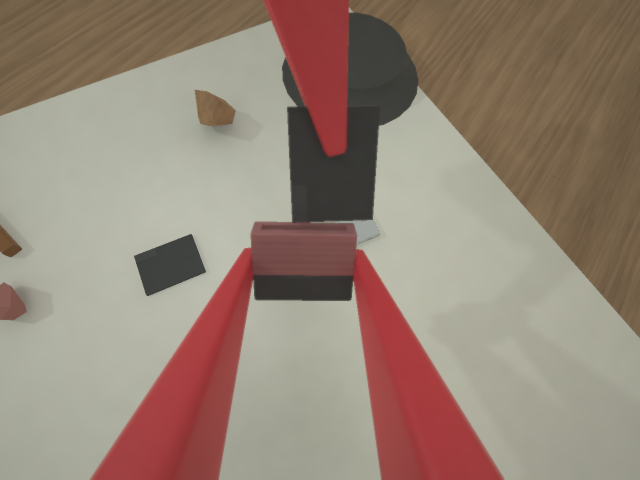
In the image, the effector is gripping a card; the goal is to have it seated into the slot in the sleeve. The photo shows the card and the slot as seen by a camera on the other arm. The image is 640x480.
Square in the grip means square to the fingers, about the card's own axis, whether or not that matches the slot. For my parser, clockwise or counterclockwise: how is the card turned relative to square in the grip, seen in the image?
clockwise

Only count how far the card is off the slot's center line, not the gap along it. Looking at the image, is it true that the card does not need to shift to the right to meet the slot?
Yes

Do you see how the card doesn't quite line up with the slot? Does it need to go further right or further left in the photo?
It needs to go further left.

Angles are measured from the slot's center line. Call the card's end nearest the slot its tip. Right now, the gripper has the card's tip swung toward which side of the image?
Right

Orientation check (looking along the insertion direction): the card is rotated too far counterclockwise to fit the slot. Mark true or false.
True

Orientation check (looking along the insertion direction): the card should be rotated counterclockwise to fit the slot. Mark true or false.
False

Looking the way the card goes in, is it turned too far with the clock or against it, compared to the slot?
Against it

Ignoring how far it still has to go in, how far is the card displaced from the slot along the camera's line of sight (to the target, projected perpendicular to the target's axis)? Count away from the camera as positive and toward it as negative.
+1.9 mm
